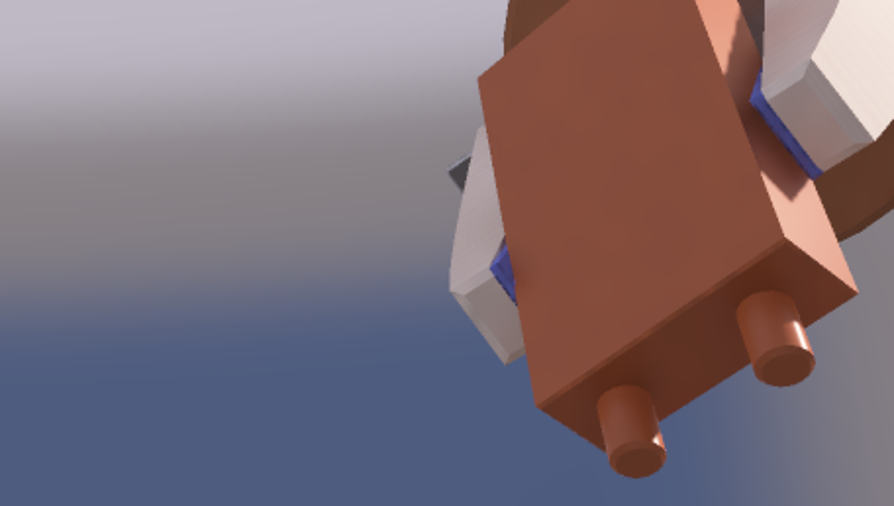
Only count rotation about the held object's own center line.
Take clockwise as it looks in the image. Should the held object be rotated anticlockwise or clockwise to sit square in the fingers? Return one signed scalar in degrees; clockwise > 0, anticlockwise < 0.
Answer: 6
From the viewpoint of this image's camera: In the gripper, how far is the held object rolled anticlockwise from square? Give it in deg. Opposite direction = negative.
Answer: 6
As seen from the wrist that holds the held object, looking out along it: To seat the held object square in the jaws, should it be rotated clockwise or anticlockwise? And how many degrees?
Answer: anticlockwise, 6°
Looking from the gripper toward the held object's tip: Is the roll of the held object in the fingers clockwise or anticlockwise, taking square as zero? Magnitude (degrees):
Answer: clockwise, 6°
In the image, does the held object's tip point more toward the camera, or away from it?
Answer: toward
